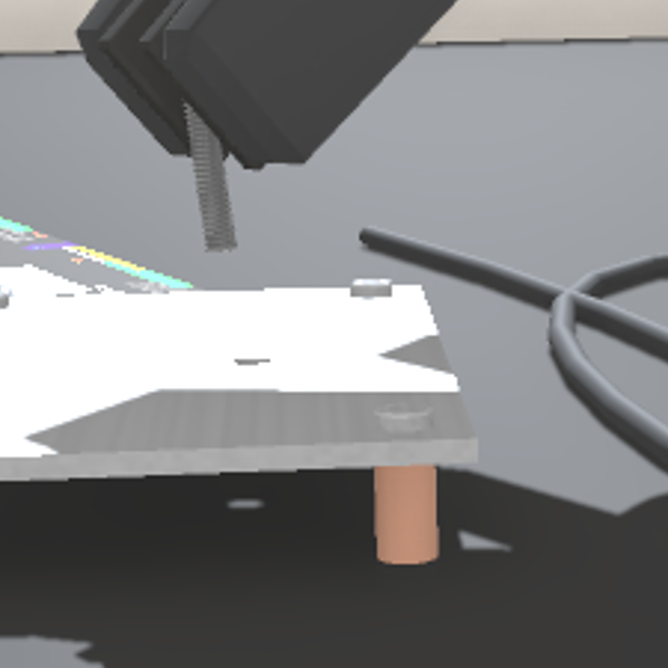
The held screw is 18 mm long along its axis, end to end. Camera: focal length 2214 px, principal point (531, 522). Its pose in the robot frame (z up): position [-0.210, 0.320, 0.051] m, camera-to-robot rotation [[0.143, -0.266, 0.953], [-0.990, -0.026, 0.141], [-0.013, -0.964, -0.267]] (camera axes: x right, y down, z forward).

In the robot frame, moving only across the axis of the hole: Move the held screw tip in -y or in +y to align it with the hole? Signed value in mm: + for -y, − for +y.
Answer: +1.6

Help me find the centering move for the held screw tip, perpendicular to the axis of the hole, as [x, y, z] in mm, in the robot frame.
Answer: [2.4, -1.6, 0.0]

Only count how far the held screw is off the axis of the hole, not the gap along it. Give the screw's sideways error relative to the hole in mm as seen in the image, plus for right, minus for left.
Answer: -2.2 mm

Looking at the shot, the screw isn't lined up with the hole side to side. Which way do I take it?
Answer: Right

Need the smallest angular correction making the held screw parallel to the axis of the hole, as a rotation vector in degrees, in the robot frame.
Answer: [5, 3, 0]

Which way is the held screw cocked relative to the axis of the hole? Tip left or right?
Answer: right

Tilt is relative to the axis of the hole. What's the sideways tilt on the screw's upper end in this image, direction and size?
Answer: Left, 6°

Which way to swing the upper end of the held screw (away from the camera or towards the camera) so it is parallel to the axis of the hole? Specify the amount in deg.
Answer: 2 degrees away
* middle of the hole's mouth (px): (251, 361)
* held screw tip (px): (221, 249)
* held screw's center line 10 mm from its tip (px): (204, 139)
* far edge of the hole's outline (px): (251, 357)
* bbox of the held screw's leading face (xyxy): [205, 245, 238, 253]
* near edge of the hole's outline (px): (251, 365)
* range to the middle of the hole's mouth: 20.8 cm
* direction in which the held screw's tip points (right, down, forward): [0.11, 0.95, 0.31]
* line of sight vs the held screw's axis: 80 degrees
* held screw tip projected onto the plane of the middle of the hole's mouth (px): (227, 366)
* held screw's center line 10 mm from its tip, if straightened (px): (216, 137)
